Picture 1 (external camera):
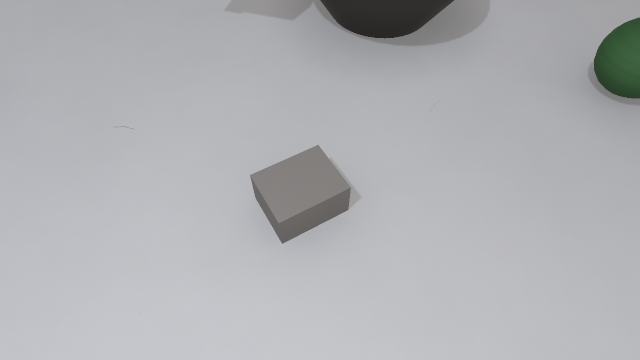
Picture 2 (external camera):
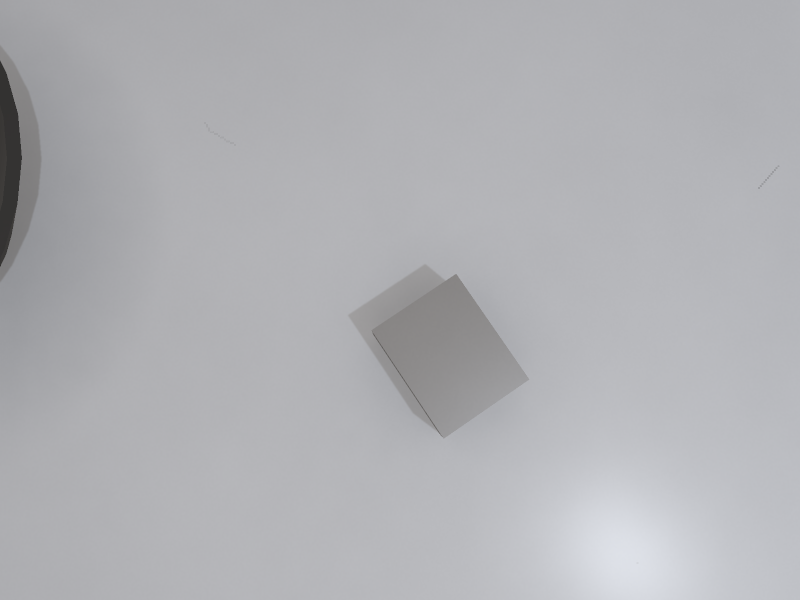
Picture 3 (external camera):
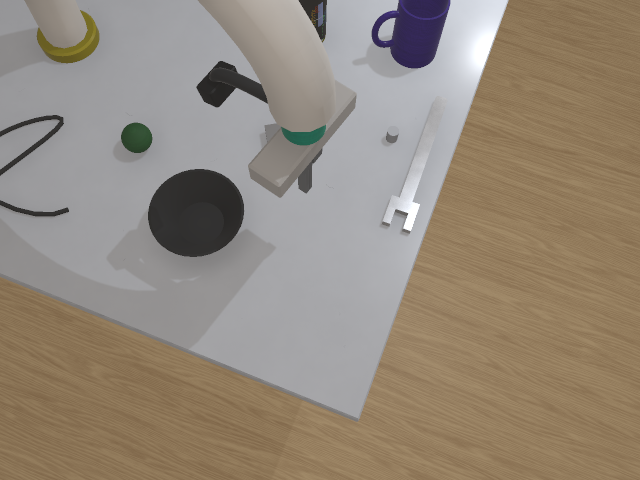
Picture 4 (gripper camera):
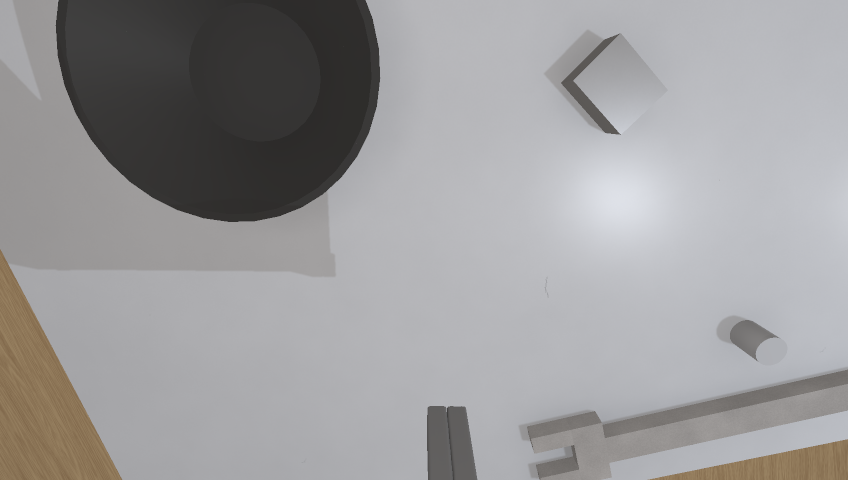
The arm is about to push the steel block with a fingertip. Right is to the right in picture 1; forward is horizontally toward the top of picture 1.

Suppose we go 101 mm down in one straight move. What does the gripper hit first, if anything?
Nothing
